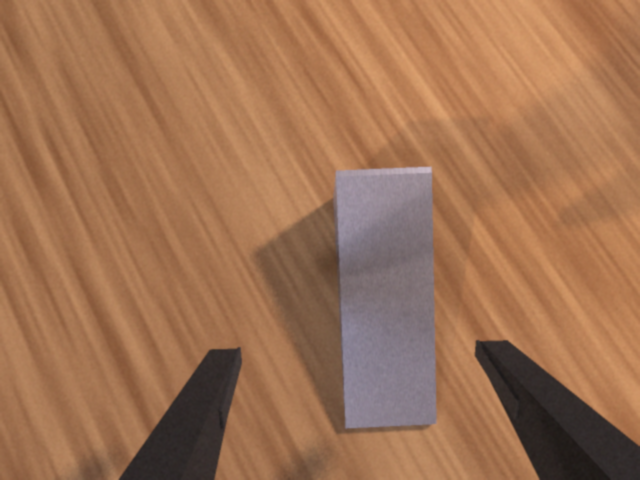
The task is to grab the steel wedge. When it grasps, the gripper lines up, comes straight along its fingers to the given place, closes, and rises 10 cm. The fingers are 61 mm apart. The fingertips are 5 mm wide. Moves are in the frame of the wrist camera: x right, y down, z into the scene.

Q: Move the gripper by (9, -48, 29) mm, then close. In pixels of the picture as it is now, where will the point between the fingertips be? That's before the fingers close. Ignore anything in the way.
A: (378, 180)

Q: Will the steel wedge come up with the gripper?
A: Yes.

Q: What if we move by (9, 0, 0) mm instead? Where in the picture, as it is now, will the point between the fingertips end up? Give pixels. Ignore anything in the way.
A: (393, 351)

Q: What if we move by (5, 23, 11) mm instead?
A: (371, 422)

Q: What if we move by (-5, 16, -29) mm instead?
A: (343, 470)
